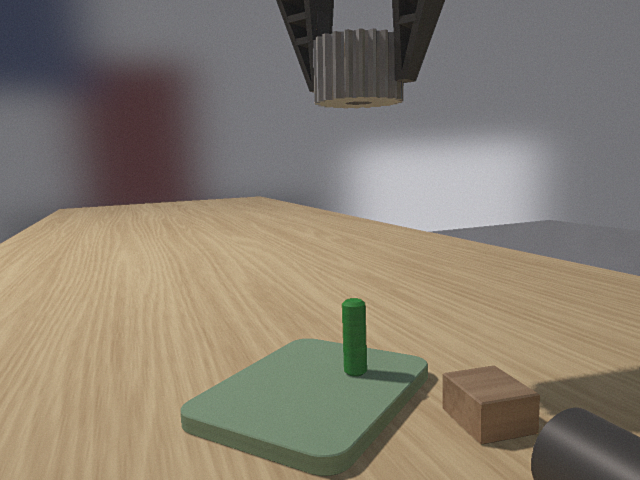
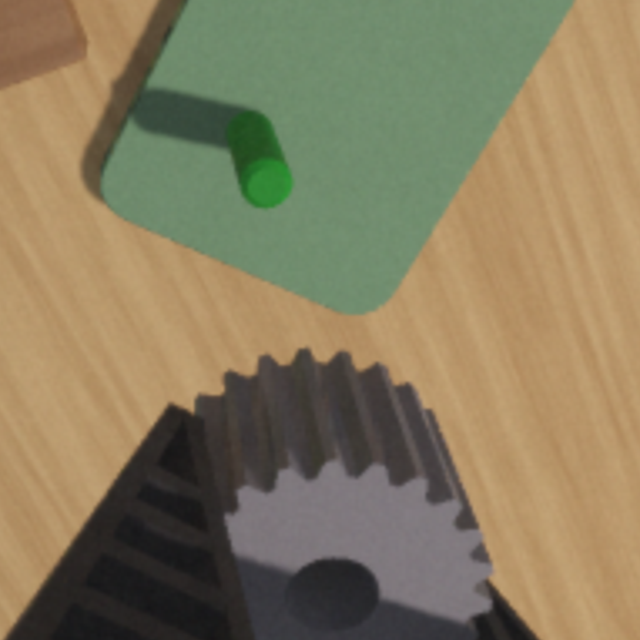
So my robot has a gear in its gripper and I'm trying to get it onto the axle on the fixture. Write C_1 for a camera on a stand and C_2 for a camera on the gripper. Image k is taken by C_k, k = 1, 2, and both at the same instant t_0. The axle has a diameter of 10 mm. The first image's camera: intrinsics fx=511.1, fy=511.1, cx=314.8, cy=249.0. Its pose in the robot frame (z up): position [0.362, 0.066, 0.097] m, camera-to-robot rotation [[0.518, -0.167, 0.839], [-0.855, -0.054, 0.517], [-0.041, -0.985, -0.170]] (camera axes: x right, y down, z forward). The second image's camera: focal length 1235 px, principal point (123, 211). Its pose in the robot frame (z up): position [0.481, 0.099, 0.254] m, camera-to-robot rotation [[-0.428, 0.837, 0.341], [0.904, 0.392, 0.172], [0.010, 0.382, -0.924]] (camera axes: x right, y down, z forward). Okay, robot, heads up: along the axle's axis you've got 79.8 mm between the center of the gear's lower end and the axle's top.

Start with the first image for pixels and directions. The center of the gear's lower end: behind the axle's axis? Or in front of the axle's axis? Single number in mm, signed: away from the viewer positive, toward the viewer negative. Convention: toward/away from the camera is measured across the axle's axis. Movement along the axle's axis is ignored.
8
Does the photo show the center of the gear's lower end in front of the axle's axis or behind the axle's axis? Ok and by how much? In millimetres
Behind, 8 mm
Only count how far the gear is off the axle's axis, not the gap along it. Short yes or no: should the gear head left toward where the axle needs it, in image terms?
Yes
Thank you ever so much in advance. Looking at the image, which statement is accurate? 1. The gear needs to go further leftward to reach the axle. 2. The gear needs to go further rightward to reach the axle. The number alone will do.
1
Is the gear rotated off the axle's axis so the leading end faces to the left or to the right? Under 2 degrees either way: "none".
none
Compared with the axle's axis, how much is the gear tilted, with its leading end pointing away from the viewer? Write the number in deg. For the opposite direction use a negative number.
-1
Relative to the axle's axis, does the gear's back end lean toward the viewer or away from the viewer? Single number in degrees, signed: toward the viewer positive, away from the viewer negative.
-1
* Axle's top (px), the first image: (353, 300)
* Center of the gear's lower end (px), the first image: (358, 103)
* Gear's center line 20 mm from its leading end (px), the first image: (358, 51)
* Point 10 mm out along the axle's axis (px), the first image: (352, 276)
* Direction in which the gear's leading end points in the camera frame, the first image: [0.02, 0.99, 0.15]
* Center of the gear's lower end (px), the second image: (305, 468)
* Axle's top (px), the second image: (267, 186)
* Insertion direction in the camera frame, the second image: [-0.01, -0.38, 0.92]
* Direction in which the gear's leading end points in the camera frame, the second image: [0.01, -0.40, 0.92]
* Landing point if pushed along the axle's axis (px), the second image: (243, 225)
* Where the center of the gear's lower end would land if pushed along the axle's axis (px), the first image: (363, 295)
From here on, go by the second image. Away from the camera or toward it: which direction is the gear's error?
Away from the camera.
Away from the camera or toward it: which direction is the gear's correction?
Toward the camera.
